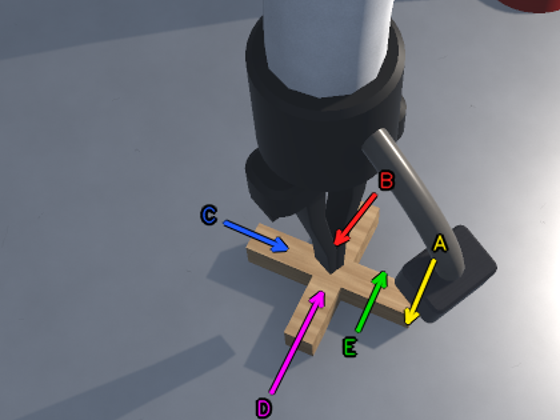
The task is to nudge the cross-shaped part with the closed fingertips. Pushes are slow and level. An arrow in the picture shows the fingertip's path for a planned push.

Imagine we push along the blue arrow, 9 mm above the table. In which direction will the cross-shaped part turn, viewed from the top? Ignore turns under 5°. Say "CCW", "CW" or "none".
none
